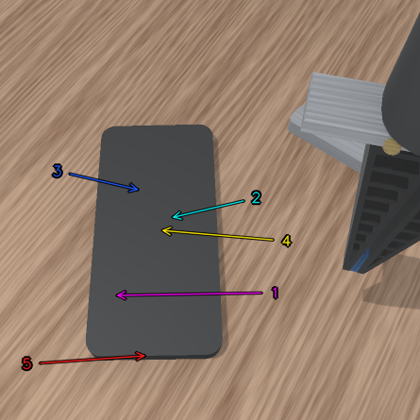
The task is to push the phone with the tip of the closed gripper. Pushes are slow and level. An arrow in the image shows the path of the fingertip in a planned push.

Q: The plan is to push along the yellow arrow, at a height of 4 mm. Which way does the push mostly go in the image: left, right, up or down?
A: left

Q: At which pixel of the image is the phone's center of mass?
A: (156, 230)

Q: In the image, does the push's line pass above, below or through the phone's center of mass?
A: Through it

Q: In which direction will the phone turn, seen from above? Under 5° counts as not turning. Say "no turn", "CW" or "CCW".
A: no turn
